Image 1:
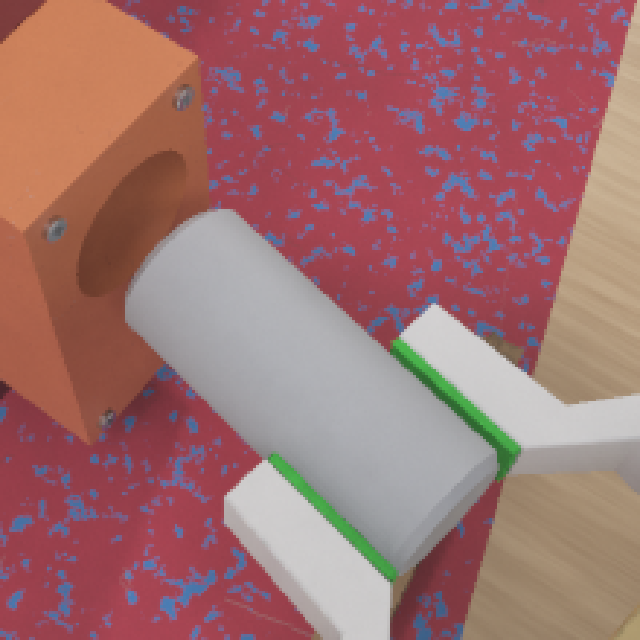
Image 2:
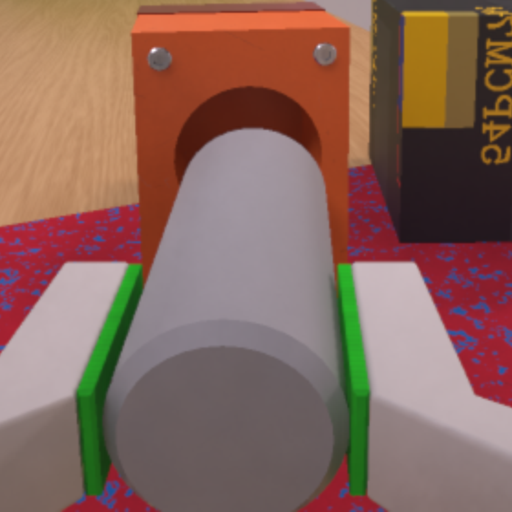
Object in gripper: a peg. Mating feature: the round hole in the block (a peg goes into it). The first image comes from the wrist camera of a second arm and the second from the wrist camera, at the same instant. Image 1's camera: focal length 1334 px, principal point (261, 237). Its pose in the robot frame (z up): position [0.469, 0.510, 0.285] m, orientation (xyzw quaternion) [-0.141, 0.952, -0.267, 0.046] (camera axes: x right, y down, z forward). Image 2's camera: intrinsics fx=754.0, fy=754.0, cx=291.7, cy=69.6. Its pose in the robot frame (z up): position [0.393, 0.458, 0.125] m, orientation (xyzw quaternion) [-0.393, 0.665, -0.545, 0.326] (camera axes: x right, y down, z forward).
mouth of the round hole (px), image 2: (249, 158)
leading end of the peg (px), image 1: (175, 262)
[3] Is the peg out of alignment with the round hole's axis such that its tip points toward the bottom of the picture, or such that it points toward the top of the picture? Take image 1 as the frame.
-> up
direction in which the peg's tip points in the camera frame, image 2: [0.00, -0.25, 0.97]
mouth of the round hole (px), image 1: (133, 224)
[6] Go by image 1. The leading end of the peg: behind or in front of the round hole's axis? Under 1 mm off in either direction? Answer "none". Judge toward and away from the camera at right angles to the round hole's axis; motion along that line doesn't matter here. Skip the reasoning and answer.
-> behind
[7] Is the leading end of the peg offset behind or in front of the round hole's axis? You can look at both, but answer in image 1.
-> behind
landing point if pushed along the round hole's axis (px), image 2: (249, 177)
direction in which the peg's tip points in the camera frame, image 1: [-0.70, -0.64, 0.33]
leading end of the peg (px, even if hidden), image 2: (254, 192)
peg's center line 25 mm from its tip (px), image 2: (246, 253)
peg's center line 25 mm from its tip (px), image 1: (269, 351)
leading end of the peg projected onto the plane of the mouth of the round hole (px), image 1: (135, 235)
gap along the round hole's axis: 9.7 mm
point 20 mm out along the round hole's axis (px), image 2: (259, 191)
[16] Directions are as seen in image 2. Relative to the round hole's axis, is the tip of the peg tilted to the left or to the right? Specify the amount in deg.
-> 9° right
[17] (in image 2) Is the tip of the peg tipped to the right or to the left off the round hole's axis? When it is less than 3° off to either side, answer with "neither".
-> right
